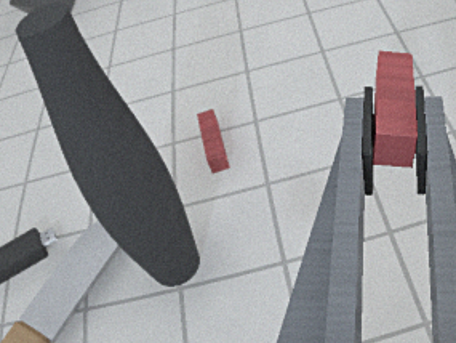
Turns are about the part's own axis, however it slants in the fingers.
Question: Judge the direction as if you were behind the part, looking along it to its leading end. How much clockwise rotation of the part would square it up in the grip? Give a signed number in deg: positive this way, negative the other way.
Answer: -7

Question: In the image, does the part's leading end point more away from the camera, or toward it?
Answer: Away
